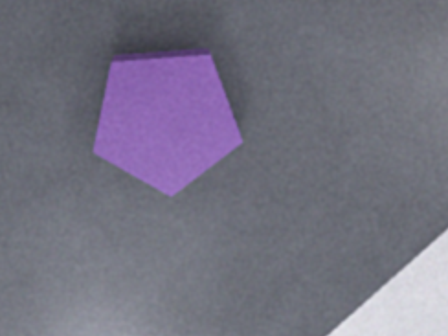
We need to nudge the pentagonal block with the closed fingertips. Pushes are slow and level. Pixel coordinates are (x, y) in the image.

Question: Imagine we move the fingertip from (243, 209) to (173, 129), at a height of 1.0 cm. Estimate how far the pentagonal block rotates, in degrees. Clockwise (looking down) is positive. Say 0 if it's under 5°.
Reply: 0
